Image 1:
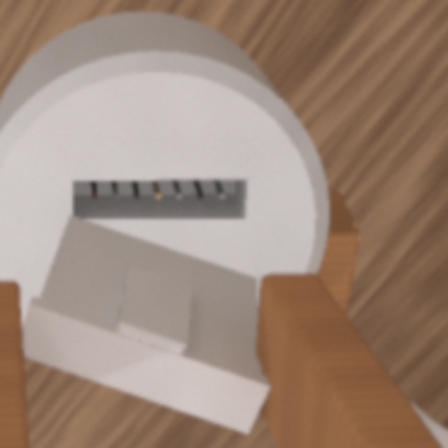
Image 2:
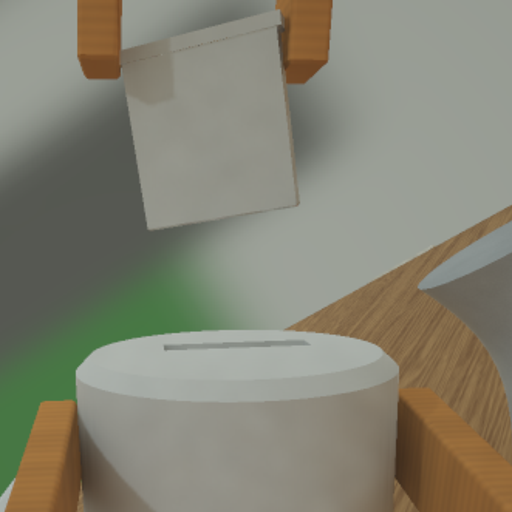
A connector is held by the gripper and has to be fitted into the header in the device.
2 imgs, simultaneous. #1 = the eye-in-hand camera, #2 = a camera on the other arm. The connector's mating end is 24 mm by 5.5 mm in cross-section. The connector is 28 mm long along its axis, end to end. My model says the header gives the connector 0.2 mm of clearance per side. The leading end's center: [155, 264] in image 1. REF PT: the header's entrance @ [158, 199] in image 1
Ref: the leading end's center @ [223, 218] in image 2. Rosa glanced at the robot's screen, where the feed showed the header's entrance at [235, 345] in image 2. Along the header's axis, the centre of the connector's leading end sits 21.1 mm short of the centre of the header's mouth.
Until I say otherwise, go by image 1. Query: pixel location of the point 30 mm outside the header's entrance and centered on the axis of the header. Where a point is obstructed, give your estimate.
[178, 281]
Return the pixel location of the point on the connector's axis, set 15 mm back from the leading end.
[147, 316]
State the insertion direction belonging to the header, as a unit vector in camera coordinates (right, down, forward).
[0.06, -0.39, 0.92]
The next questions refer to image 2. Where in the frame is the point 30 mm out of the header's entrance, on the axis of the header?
[233, 161]
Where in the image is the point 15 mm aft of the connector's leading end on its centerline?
[209, 121]
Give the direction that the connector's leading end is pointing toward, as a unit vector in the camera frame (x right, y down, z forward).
[0.17, 0.96, 0.23]
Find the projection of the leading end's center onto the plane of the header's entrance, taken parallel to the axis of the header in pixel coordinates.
[224, 346]
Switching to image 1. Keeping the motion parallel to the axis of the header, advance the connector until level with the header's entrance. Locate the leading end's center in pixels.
[144, 209]
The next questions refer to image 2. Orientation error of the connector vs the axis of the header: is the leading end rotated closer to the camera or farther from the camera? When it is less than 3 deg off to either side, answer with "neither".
neither
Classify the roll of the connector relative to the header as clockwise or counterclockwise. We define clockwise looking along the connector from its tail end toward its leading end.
clockwise
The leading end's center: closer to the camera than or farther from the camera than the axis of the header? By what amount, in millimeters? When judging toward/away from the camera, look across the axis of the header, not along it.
2 mm closer
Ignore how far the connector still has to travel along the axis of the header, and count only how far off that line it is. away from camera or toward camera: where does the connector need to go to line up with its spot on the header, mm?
away from camera, 2 mm
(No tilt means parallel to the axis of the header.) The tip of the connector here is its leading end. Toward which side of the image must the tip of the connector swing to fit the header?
Left
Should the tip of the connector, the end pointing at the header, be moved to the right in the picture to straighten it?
No
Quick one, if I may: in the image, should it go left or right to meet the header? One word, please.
right
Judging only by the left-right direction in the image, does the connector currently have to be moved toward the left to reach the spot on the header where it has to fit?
No
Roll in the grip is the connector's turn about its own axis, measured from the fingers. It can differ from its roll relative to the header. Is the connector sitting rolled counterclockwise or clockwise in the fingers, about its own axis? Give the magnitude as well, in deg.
17 deg clockwise
